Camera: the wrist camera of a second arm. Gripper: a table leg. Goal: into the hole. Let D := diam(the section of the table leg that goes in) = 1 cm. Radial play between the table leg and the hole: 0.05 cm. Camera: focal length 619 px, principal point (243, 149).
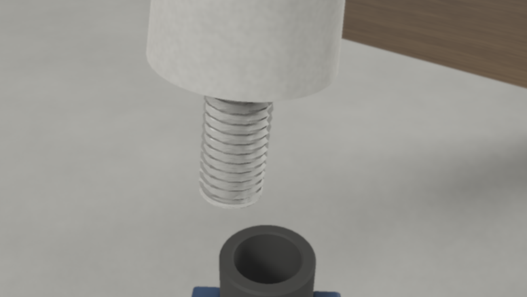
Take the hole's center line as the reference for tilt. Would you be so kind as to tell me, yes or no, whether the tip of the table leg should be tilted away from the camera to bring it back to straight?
Yes

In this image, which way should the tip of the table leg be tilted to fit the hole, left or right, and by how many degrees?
Right, 5 degrees

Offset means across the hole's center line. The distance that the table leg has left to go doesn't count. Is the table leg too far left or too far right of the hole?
left

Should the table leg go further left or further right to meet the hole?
right

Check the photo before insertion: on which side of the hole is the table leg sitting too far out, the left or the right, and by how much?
The left, 5.9 mm

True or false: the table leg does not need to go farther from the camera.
True

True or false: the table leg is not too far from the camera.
False

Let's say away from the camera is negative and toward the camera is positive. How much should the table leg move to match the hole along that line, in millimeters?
+2.8 mm
